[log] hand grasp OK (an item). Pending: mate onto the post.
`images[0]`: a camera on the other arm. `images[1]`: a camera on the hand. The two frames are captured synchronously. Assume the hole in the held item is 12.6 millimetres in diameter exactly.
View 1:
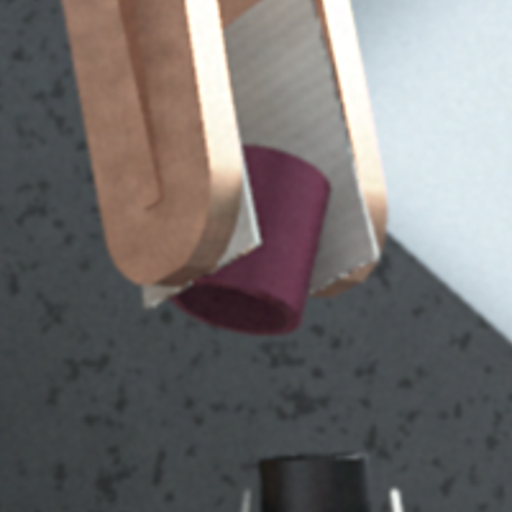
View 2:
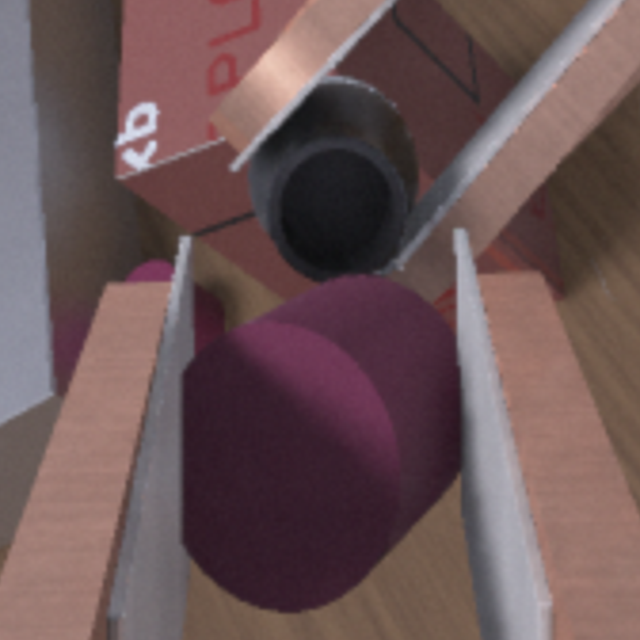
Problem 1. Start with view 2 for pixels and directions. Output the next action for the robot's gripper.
Swing the item's back end 21° right, pivoting on its leading end. Shift the item 2.0 mm left and 10.1 mm up in the image. Then push it straight on.
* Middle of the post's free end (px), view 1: (313,455)
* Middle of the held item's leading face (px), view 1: (233,309)
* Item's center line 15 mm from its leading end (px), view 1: (264,190)
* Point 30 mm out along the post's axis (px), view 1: (304,167)
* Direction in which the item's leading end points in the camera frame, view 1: [-0.21, 0.81, -0.54]
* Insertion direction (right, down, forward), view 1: [0.04, 0.95, -0.32]
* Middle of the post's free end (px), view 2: (336,209)
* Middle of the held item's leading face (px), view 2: (368,396)
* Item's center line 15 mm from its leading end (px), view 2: (287,456)
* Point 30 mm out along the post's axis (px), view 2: (341,270)
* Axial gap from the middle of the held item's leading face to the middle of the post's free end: 15.4 mm
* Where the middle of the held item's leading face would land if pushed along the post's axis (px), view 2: (362,349)
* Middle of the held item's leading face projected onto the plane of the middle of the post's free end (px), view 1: (234,456)
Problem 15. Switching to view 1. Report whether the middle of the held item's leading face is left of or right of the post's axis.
Left
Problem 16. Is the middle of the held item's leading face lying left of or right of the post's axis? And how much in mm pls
Left, 8.3 mm
